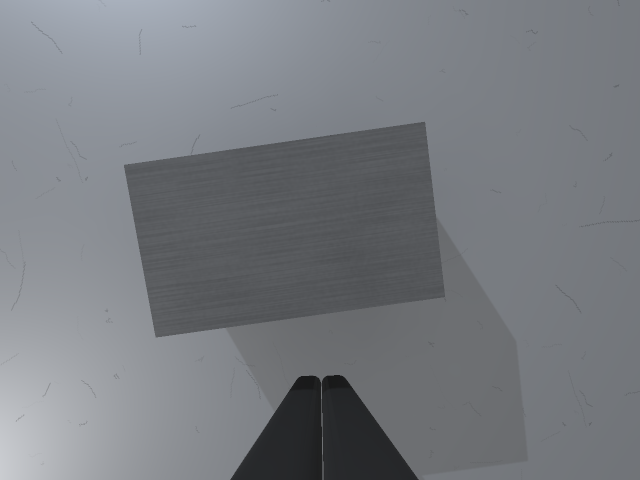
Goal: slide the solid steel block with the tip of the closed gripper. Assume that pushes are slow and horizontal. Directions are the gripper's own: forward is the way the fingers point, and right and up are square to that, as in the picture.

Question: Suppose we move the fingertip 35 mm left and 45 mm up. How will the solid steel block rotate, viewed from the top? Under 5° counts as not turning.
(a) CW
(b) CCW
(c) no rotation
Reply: a

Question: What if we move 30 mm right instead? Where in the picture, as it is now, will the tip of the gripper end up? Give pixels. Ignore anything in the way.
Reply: (433, 393)

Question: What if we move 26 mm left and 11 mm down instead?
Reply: (226, 437)
